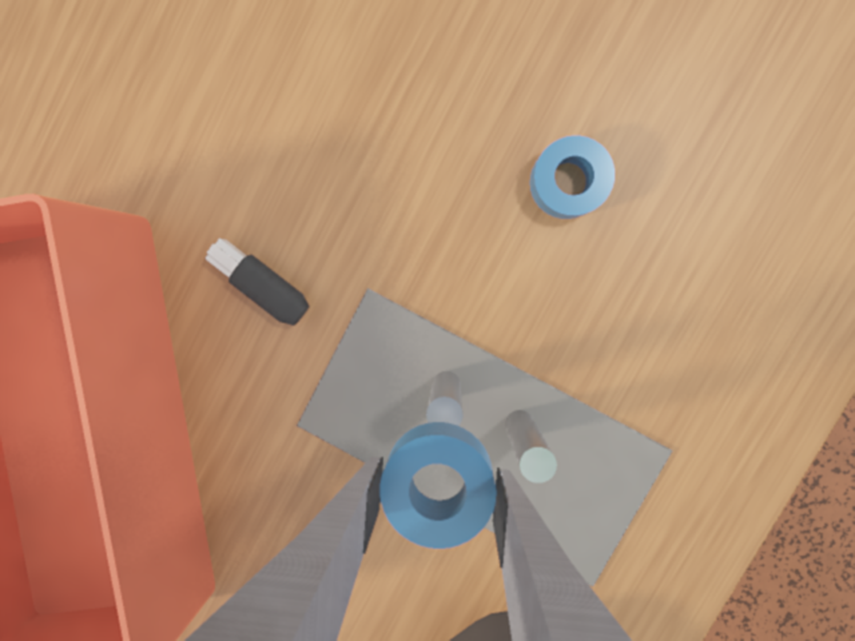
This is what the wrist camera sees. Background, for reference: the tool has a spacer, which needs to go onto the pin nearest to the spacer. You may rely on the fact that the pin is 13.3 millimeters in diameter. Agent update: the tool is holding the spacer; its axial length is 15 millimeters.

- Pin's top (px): (444, 414)
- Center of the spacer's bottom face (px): (439, 473)
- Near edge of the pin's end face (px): (445, 396)
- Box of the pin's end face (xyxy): [426, 396, 462, 432]
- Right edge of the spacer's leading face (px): (492, 478)
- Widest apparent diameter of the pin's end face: 36 px
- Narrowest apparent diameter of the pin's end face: 35 px
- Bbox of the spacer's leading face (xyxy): [386, 422, 492, 525]
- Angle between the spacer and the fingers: 0°
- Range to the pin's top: 19.7 cm
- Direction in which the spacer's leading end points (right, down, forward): [0.06, -0.06, 1.00]
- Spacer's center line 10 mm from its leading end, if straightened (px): (438, 486)
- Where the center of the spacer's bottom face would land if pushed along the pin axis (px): (441, 448)
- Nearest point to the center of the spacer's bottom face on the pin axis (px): (443, 435)

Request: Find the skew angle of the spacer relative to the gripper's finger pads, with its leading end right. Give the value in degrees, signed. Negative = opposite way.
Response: 0

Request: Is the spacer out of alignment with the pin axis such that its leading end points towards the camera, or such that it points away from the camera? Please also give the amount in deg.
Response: 0°

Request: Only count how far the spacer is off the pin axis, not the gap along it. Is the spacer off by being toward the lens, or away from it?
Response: Away from the lens, 13 mm.

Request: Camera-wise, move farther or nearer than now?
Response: Nearer

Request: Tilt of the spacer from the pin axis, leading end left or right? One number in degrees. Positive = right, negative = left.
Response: 0

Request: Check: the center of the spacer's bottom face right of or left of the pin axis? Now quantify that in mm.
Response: 0 mm
